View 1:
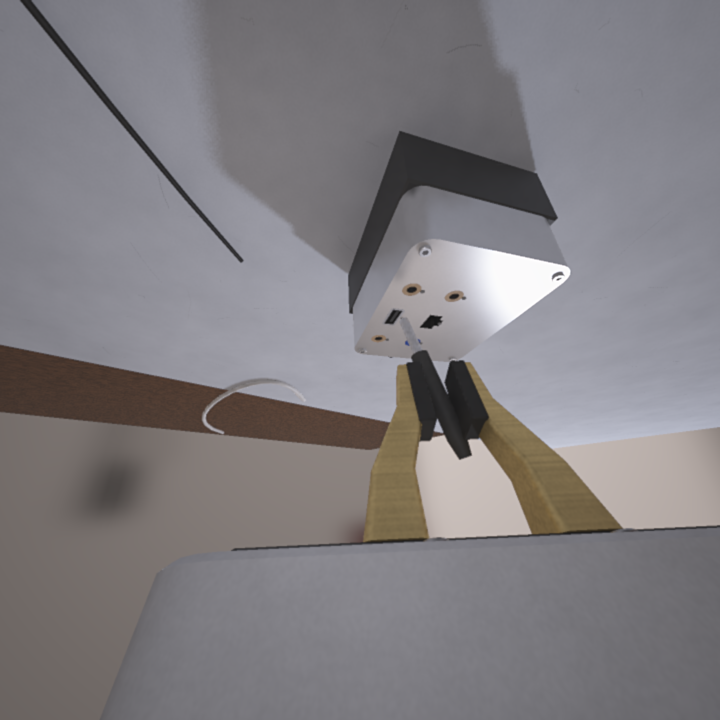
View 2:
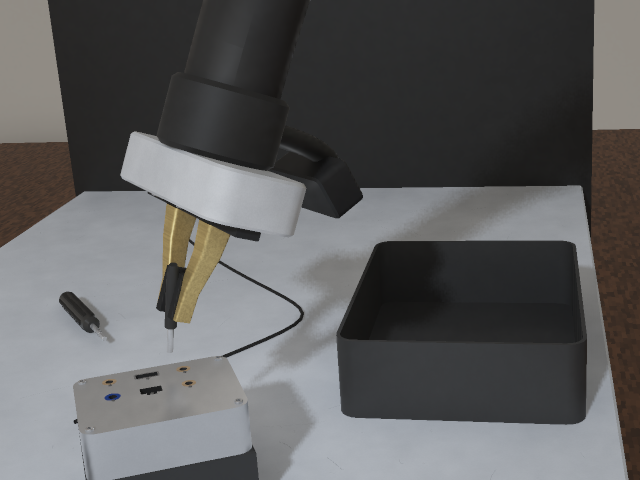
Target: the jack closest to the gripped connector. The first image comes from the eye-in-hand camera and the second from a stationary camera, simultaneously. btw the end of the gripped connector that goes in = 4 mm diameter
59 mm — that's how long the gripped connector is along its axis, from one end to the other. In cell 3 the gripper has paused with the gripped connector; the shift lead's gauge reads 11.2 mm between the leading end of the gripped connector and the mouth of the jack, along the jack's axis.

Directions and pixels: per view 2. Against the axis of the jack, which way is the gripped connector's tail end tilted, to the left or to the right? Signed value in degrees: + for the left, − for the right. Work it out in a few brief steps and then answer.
Tip at [169, 351]
50 mm back along its center line: [172, 278]
If it were straight, that would be at [160, 271]
The difference has a component of 11.7 px to the right
At about 1.79 px/mm, that's 11.7 / 1.79 = 6.5 mm
Its tail end leans asin(6.5 / 50) = 7° that way, so its tip points to the left
=> -7
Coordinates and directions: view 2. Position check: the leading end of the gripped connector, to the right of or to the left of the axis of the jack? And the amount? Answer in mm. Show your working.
Tip at [169, 351], jack at [183, 368]
Gap along the axis ≈ 11.2 mm
Pushed straight in, it lands at [171, 369]
Its miss has a component of 11.4 px to the left
Scale that way ≈ 1.72 px/mm
Offset = 11.4 / 1.72 = 6.6 mm
=> Left, 6.6 mm
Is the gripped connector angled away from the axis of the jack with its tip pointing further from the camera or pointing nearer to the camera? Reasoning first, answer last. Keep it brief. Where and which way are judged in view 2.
If it were straight, the gripped connector would be seen about 67° from end-on
It's seen about 54° from end-on
Its tail end leans 67 - 54 = 13° nearer to the camera, so its tip points further from the camera
=> Further
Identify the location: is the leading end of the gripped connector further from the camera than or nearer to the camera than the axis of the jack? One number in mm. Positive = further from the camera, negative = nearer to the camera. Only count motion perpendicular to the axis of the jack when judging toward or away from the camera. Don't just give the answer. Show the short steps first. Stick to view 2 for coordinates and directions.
View 2: tip at [169, 351], jack at [183, 368]
View 1: tip at [403, 319], jack at [411, 289]
Let g be the gap along the axis, d the offset away from view 2's camera, and s the offset to the right in view 2
s ≈ -6.6 mm
In view 2 it looks 11.0 mm out along the axis: 0.91 g + 0.41 d = 11.0
In view 1 it looks -5.3 mm across the axis (right is positive): -0.81 d + 0.58 s = -5.3
Solving: g = 11.3 mm, d = 1.8 mm
=> 1.8
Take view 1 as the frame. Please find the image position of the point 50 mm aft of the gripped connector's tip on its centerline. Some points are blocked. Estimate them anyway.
[453, 431]
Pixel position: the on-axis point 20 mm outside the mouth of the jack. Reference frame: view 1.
[417, 330]
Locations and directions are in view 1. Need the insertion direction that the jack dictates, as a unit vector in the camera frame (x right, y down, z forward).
[-0.04, -0.90, 0.43]
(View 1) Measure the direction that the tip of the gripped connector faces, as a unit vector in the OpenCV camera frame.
[-0.29, -0.85, 0.45]
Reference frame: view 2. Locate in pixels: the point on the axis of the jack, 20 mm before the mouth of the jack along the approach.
[179, 337]
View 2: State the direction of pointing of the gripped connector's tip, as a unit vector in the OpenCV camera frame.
[-0.10, 0.87, 0.48]
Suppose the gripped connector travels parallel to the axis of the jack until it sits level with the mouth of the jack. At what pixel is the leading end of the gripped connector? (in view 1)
[400, 298]
